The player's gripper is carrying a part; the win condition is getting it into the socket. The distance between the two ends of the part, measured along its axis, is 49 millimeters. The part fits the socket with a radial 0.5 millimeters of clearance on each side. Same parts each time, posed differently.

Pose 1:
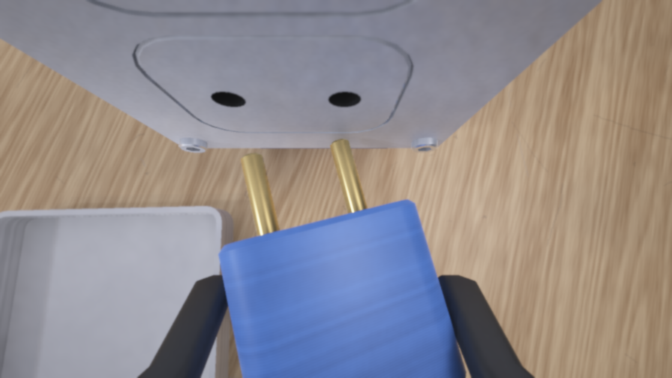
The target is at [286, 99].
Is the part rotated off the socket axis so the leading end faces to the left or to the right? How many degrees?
Left, 14.8°
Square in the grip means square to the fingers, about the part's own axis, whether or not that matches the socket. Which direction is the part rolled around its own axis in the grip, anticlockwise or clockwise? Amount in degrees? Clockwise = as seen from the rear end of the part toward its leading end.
Clockwise, 16.1°
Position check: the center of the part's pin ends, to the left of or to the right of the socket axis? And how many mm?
Right, 2 mm
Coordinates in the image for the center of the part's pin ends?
[297, 148]
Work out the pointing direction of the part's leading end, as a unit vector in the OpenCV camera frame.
[-0.25, -0.96, 0.14]

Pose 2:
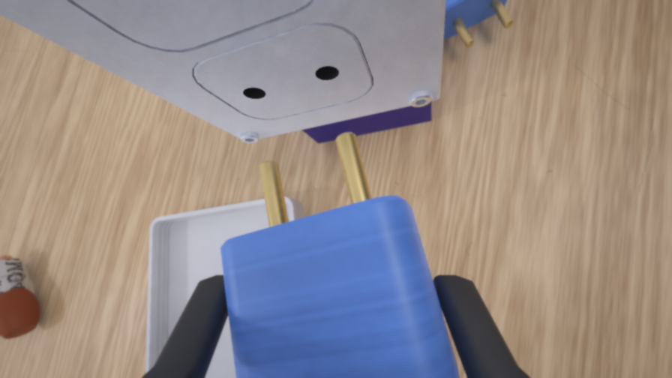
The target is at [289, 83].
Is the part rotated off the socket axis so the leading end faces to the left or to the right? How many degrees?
Left, 7.6°
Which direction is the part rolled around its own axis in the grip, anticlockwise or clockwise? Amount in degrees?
Anticlockwise, 19.3°
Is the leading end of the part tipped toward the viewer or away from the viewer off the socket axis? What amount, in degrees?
Away, 3.4°
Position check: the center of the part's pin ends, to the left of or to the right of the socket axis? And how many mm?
Right, 3 mm
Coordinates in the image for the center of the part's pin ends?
[305, 150]
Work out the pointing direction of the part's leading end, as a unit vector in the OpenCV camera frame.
[-0.22, -0.95, 0.23]

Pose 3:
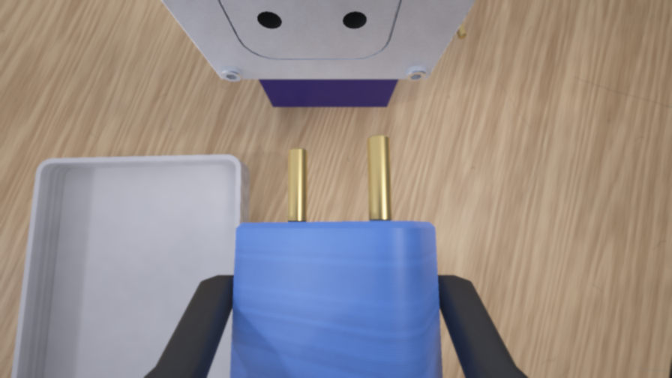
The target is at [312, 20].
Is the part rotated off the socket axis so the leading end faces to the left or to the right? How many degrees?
Left, 0.3°
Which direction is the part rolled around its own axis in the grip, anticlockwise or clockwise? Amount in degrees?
Anticlockwise, 27.9°
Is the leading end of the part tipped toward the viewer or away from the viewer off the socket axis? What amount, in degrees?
Toward, 0.3°
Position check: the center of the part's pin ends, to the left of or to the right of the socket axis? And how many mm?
Right, 5 mm
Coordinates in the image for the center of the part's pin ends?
[335, 143]
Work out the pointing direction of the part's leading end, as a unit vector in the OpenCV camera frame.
[-0.01, -0.99, 0.13]

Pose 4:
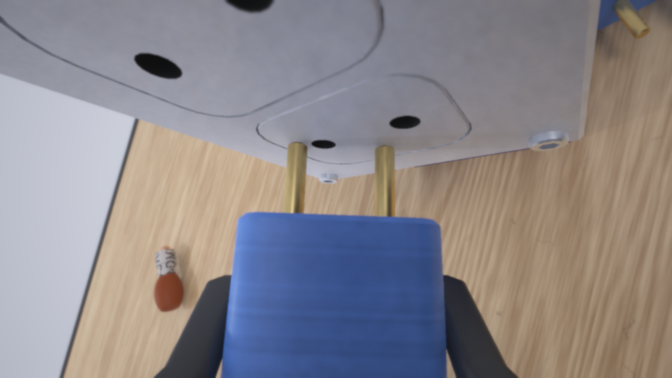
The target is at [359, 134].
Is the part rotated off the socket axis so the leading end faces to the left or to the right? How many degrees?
0.0°
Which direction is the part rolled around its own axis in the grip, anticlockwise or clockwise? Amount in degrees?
Clockwise, 0.6°
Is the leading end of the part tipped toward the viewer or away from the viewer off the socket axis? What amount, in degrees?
0.0°
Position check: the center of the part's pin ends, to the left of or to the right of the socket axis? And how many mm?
Left, 4 mm
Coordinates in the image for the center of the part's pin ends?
[341, 146]
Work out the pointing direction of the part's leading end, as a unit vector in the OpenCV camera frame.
[0.04, -0.98, 0.21]

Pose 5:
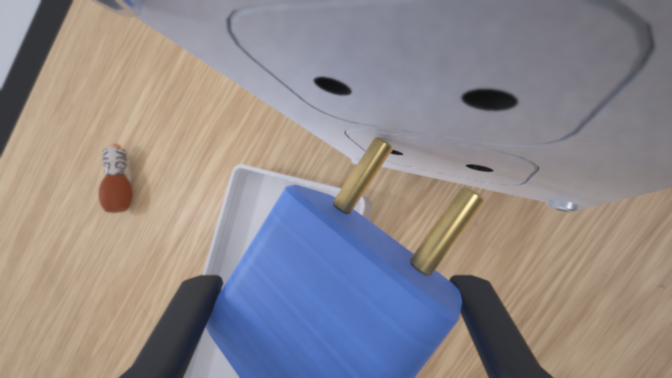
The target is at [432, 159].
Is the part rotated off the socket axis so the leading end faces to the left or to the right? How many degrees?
Right, 18.2°
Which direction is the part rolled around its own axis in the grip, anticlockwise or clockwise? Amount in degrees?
Anticlockwise, 30.7°
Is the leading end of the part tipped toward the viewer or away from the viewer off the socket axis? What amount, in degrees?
Toward, 3.6°
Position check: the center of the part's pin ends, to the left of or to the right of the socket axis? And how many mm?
Left, 1 mm
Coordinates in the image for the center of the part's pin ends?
[425, 164]
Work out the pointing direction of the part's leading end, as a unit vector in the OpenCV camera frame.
[0.54, -0.84, -0.12]

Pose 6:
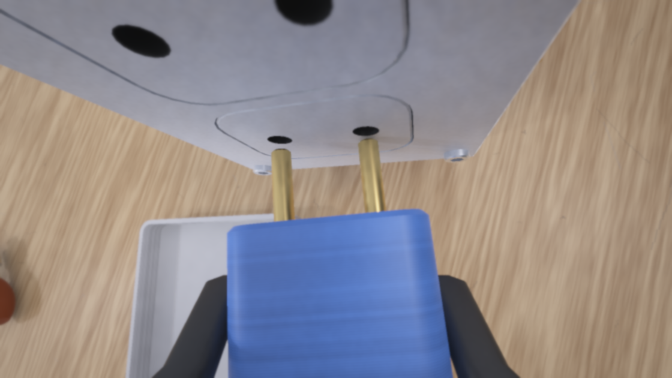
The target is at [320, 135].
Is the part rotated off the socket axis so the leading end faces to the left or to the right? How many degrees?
Left, 4.8°
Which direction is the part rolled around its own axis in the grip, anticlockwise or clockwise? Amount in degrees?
Anticlockwise, 5.5°
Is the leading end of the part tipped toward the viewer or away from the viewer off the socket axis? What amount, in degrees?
Away, 1.7°
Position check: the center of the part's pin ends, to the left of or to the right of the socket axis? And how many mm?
Right, 1 mm
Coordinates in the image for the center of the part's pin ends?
[323, 146]
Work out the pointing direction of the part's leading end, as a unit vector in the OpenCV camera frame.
[-0.09, -0.98, 0.19]

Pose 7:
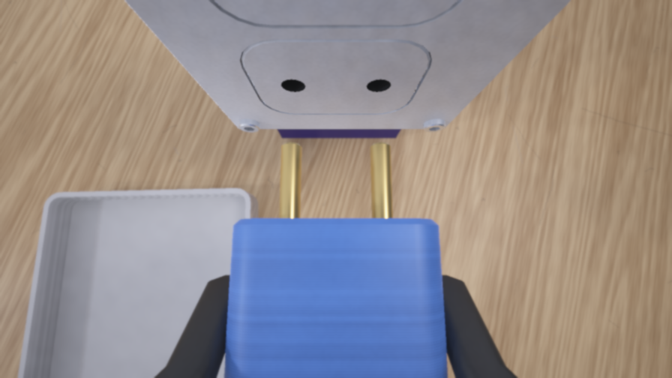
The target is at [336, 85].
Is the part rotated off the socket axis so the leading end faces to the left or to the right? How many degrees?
0.0°
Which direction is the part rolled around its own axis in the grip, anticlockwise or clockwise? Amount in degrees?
0.0°
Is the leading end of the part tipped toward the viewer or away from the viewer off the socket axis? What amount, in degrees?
0.0°
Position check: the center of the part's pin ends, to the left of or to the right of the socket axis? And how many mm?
0 mm
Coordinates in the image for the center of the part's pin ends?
[336, 144]
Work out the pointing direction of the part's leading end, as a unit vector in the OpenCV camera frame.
[0.00, -0.99, 0.17]

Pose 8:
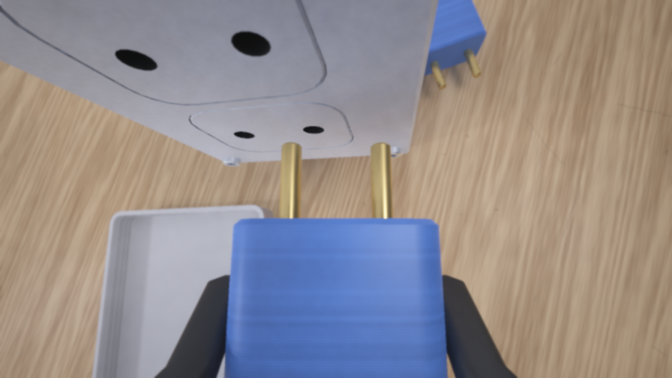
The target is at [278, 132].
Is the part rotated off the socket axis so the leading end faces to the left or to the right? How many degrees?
0.0°
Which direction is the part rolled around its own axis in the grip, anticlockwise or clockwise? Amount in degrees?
0.0°
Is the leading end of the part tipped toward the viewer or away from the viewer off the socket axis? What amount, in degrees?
0.0°
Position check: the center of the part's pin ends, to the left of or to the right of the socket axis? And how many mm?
Right, 14 mm
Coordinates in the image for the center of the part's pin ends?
[336, 144]
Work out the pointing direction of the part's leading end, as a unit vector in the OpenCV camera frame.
[0.00, -0.99, 0.17]
